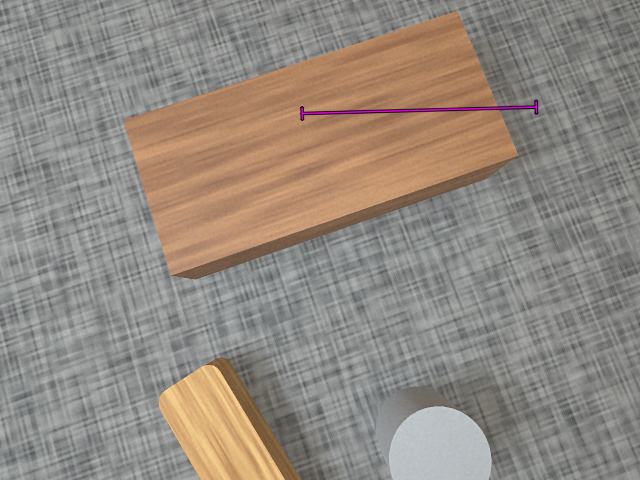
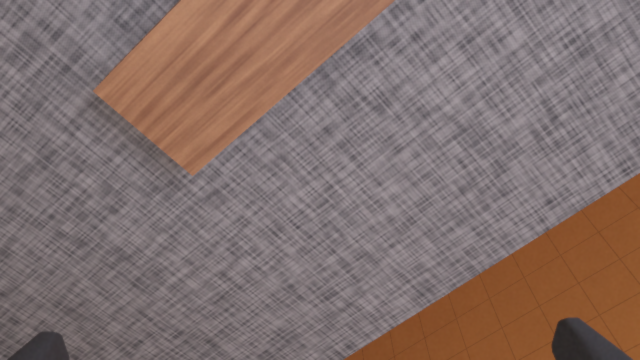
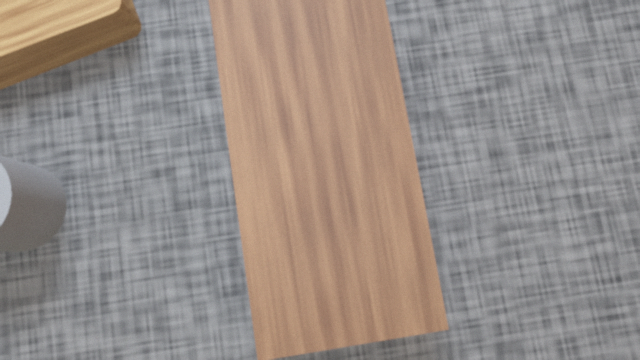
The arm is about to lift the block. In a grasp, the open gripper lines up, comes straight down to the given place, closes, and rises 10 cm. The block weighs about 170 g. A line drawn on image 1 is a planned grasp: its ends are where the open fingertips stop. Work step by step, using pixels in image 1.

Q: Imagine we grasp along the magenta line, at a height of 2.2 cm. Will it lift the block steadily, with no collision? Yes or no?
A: Open fingertips: (302, 113) and (536, 107)
Way in: a finger hits the block at (295, 92).
Answer: No
